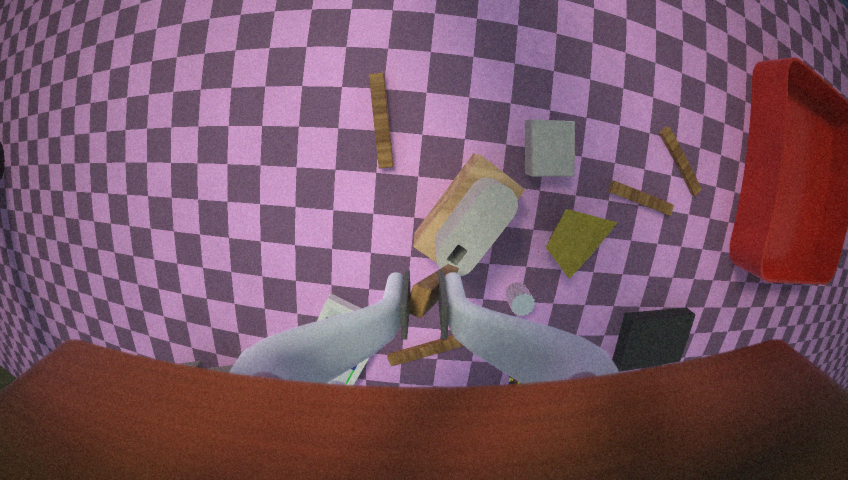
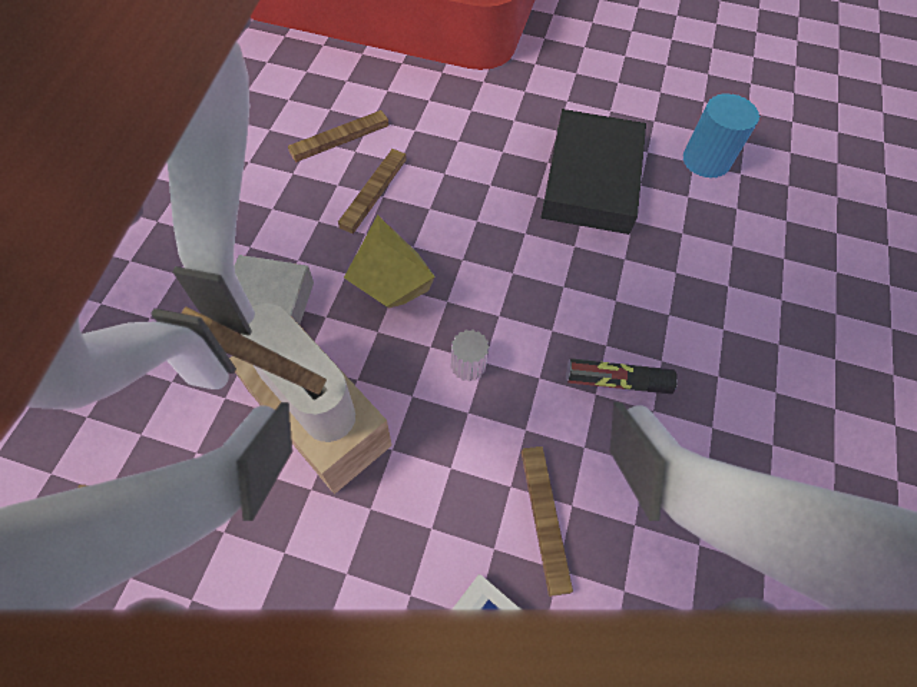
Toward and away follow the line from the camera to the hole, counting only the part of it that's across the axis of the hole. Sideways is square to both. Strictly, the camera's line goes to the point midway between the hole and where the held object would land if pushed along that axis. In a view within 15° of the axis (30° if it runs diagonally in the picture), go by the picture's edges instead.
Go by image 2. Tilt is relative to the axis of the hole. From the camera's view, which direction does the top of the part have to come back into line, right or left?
Right

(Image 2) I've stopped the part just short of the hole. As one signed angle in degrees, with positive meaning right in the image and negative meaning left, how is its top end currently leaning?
-19°

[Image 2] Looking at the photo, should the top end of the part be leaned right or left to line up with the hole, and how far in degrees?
Right, 19°

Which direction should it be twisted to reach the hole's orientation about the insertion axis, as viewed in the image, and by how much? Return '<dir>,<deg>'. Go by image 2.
clockwise,18

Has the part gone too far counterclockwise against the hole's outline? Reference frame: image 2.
Yes

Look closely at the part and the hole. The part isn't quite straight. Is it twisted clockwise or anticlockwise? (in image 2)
anticlockwise

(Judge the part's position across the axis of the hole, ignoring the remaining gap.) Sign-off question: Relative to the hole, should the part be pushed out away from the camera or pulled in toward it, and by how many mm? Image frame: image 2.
Out away from the camera, 5.7 mm

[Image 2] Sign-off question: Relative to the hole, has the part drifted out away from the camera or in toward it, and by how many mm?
In toward the camera, 5.7 mm

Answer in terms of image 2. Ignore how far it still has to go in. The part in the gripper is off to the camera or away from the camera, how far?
To the camera, 5.7 mm.

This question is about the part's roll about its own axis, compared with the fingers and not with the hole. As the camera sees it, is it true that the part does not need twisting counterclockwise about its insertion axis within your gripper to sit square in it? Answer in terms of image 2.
No

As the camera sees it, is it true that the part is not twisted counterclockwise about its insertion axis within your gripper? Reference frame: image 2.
Yes

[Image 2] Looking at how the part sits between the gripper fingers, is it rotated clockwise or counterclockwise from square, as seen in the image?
Clockwise

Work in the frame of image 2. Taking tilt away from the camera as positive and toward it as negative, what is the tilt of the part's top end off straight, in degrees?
-2°

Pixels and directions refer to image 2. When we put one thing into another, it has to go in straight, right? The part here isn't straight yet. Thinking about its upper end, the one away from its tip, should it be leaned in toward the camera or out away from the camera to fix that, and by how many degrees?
Out away from the camera, 2 degrees.
